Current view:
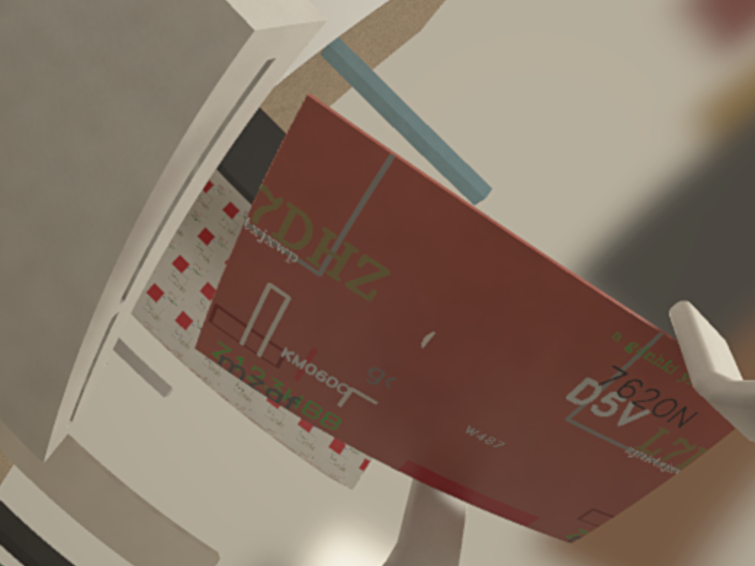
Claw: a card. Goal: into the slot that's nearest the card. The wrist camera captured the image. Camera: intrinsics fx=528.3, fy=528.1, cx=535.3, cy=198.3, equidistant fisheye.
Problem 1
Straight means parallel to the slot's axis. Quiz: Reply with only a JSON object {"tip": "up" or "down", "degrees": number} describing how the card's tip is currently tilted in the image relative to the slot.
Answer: {"tip": "down", "degrees": 7.8}
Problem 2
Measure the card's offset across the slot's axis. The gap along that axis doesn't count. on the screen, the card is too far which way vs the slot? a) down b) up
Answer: b
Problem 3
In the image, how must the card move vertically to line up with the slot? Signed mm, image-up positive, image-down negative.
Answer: -2.4 mm
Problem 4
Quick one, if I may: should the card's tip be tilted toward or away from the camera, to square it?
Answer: Toward
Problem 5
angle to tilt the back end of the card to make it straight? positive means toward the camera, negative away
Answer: -6.3°
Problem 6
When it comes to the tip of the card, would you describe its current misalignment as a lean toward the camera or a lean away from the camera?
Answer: Away
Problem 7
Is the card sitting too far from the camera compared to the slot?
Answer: Yes
